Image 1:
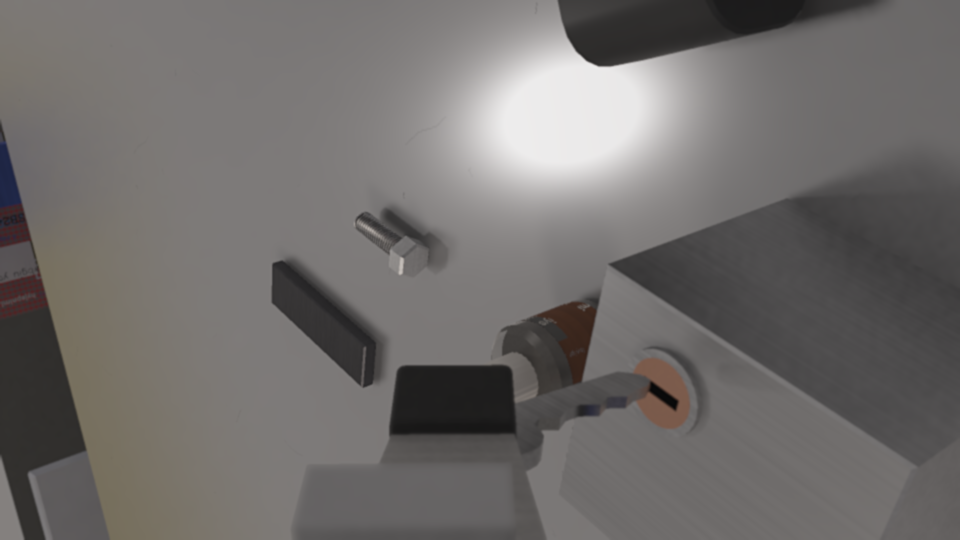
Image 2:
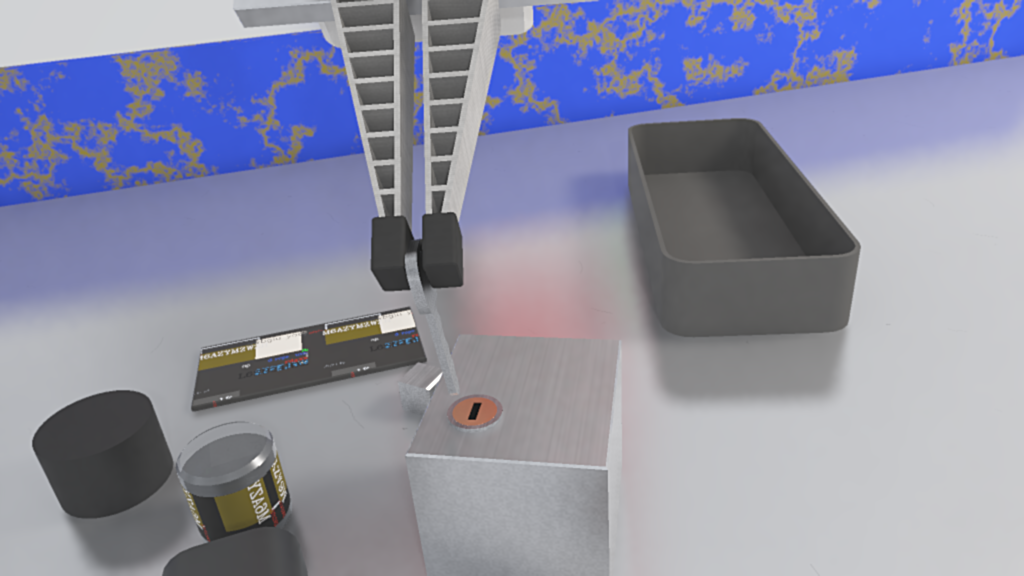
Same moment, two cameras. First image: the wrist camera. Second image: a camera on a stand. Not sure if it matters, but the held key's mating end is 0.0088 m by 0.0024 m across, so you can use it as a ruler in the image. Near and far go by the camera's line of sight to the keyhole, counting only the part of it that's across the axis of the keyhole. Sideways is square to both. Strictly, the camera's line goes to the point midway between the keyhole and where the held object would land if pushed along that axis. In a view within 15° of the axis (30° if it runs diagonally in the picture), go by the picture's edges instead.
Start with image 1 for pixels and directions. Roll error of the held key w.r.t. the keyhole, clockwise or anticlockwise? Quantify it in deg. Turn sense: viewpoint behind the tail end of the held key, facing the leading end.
10.5 deg anticlockwise
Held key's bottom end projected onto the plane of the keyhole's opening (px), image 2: (458, 409)
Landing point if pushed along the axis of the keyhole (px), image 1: (668, 371)
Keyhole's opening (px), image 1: (660, 393)
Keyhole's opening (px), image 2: (474, 411)
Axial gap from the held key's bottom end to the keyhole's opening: 6.9 mm
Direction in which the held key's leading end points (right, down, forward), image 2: [0.20, 0.87, 0.46]
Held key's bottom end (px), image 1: (644, 382)
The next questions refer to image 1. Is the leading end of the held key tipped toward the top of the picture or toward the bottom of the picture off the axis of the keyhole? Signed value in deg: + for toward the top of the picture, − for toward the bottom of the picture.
-4.9
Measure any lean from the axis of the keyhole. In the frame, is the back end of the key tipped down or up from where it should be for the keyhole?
up
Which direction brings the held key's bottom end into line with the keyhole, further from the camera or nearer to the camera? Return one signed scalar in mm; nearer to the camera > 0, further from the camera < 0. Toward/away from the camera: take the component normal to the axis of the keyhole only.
-4.9
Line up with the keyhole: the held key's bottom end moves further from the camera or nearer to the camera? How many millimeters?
4.9 mm further
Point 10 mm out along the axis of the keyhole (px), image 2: (471, 386)
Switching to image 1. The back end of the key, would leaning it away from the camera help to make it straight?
Yes
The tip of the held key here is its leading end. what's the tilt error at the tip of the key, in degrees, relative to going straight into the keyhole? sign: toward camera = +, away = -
-5.6°
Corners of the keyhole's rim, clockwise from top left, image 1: (644, 375), (679, 400), (676, 411), (641, 386)
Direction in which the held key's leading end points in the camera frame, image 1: [0.74, -0.15, 0.65]
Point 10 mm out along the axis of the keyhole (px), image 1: (625, 410)
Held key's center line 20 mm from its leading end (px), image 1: (571, 406)
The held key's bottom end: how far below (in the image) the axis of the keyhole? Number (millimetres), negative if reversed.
-3.2
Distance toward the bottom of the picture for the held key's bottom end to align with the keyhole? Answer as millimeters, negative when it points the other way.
3.2
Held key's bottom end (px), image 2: (455, 392)
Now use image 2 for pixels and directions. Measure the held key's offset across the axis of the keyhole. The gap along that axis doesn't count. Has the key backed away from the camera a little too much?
Yes
